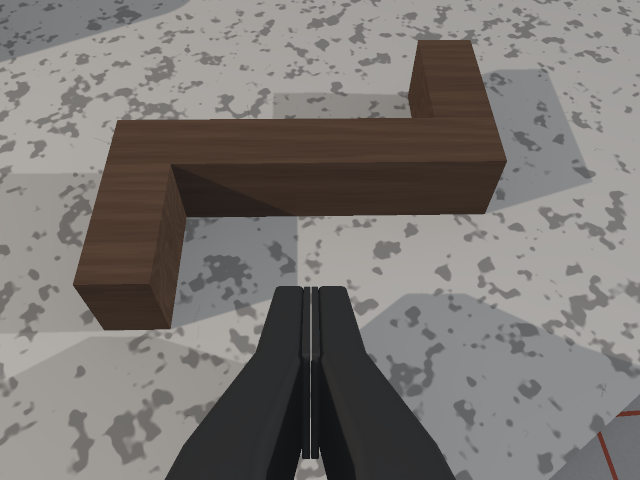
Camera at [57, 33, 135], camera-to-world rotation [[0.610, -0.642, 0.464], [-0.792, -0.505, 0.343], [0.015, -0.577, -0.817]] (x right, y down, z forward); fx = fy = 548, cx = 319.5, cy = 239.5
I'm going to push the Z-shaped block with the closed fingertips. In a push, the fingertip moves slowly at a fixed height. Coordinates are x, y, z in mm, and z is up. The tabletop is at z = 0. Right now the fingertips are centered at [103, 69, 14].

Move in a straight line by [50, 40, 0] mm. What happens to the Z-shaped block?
It slides along with almost no turn.

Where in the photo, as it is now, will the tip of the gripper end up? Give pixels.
[308, 142]
